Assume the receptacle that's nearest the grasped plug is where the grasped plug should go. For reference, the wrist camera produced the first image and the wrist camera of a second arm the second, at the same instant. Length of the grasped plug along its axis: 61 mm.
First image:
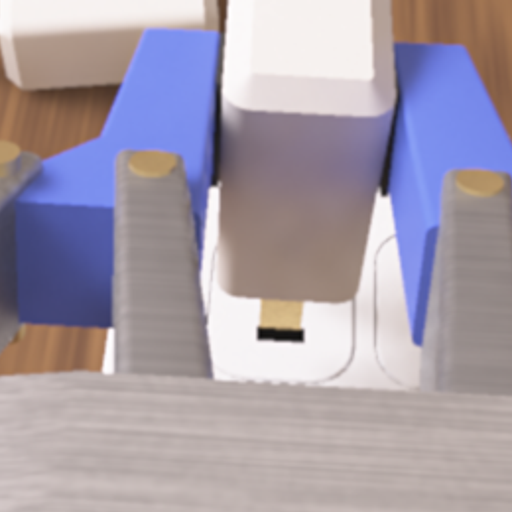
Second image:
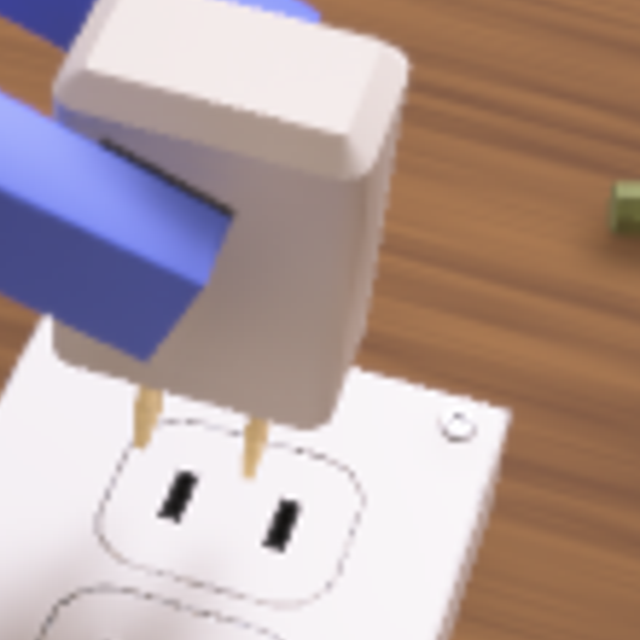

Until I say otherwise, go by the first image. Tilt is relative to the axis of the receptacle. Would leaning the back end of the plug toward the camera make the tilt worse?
No
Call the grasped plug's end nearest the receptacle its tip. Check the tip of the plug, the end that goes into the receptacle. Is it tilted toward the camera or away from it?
Toward the camera
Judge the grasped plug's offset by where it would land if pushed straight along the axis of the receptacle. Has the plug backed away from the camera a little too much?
No
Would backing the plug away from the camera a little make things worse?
No
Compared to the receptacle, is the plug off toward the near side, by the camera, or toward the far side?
Toward the near side, 4.1 mm.
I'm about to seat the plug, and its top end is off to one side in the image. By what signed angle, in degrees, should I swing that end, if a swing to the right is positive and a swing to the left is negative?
-2°
